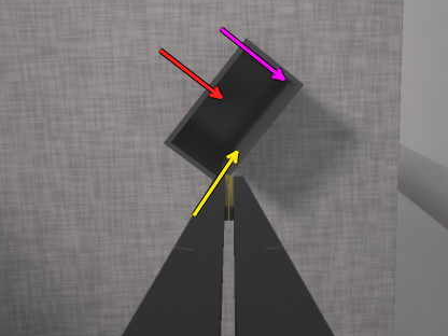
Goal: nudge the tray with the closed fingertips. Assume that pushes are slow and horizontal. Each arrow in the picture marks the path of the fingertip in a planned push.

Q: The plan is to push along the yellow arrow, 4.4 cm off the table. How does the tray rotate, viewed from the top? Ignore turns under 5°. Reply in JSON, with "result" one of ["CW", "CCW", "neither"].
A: {"result": "CCW"}

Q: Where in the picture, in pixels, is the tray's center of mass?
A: (233, 106)

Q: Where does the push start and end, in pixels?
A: From (194, 214) to (236, 152)
